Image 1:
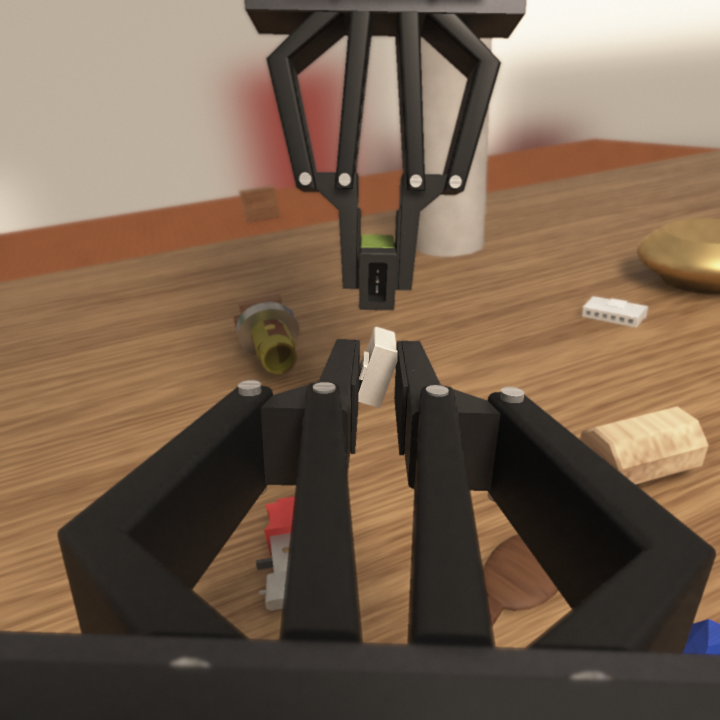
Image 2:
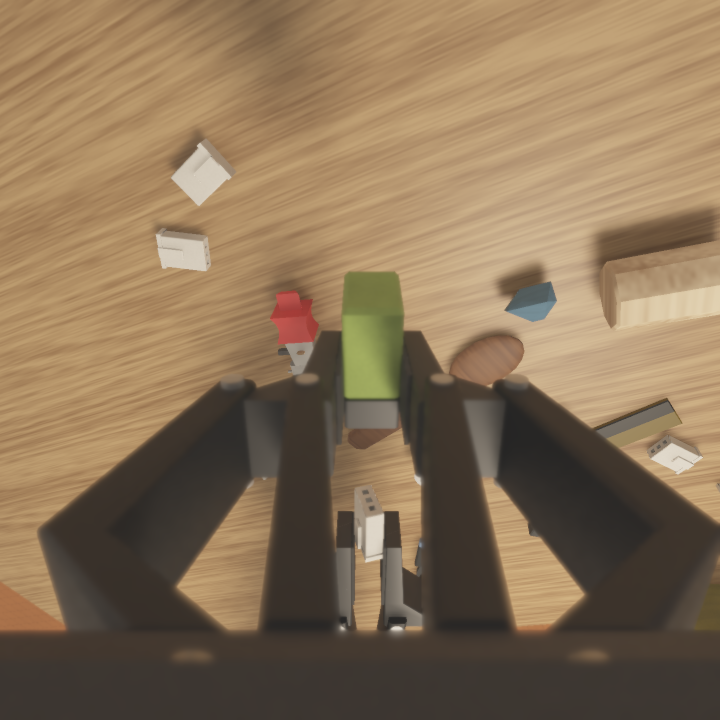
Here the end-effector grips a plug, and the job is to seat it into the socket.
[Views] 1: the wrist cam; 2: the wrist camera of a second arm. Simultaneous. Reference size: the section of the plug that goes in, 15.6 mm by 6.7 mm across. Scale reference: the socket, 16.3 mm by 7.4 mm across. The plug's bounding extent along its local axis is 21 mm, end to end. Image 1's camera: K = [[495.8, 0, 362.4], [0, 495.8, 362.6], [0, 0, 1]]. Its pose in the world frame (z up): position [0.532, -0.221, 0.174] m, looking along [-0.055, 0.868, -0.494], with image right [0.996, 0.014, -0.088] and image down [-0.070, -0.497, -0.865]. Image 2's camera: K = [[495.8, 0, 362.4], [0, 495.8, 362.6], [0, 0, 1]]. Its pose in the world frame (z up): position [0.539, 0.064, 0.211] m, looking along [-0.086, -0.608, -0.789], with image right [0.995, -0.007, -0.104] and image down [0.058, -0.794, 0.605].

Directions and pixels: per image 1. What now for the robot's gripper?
Tilt the plug's tail end 5° to the far side, pivoting on its leading end. Roll it 17° counterclockwise, as seen from its tail end. Shift the plug 1 mm right and 7 mm to the near side. Then slide it straight in.
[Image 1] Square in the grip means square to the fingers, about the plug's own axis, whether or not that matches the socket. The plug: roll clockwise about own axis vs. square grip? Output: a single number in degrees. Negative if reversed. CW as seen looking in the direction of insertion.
17
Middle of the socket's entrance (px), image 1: (377, 282)
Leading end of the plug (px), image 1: (377, 351)
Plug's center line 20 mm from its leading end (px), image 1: (377, 375)
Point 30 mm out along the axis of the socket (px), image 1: (378, 308)
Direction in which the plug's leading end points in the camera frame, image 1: [0.02, -0.35, 0.93]
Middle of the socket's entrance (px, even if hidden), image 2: (371, 402)
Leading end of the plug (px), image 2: (368, 500)
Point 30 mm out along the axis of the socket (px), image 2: (370, 474)
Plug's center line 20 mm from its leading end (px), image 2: (368, 539)
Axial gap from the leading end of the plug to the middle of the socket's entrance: 50 mm
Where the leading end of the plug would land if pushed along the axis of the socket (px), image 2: (369, 387)
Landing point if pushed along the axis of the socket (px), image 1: (376, 299)
